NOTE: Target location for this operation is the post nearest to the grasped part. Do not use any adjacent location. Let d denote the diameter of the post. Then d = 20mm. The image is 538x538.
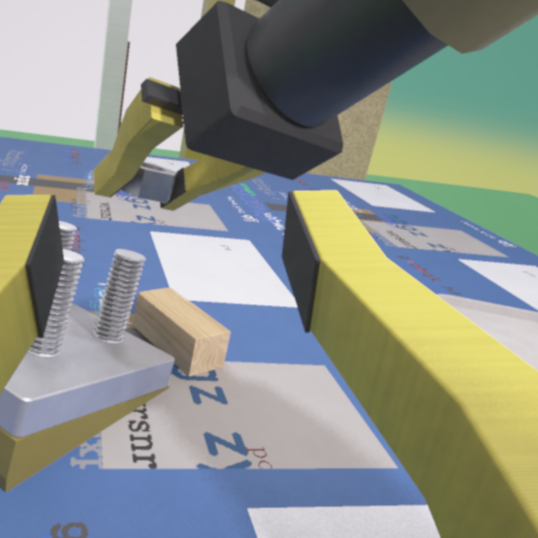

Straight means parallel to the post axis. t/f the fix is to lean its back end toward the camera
false

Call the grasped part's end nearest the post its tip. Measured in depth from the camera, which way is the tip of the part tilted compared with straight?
Away from the camera

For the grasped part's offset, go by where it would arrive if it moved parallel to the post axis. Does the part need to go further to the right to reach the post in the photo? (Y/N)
Y

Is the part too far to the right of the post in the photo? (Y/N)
N
